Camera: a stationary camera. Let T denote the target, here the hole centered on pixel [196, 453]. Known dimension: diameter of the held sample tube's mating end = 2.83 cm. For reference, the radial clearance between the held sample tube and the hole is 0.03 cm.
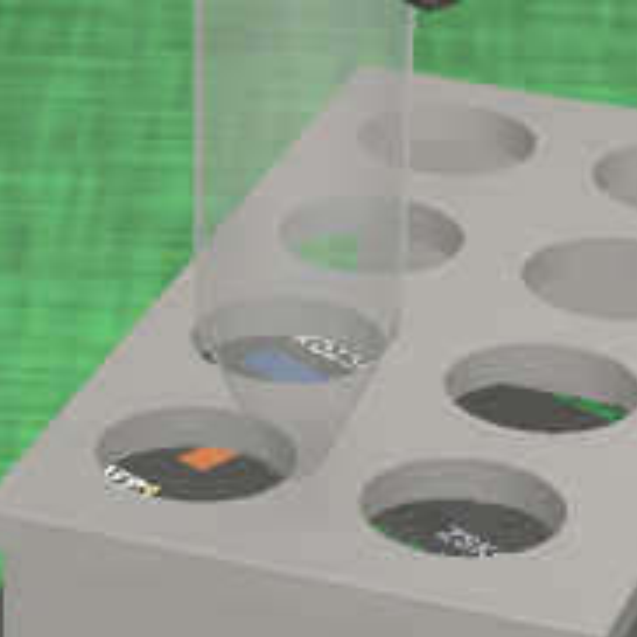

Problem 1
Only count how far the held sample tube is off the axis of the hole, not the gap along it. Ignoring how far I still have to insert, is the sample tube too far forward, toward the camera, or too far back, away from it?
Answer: It's too far forward.
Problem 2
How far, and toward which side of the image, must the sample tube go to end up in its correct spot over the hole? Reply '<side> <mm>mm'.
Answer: left 14mm
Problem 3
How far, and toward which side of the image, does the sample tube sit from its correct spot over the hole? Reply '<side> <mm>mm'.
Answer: right 14mm
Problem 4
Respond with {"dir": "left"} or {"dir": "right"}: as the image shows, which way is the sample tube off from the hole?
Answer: {"dir": "right"}
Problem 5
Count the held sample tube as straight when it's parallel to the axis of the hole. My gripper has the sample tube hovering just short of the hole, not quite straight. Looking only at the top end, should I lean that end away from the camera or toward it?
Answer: Away from the camera.
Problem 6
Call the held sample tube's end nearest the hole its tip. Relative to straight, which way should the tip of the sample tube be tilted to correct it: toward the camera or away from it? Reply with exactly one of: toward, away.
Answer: toward
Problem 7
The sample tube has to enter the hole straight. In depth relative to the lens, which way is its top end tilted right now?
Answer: Toward the lens
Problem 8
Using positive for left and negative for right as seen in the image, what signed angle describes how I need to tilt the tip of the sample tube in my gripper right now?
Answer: 2°
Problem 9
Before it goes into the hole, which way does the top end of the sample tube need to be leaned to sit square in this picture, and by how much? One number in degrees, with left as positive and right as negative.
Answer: -2°
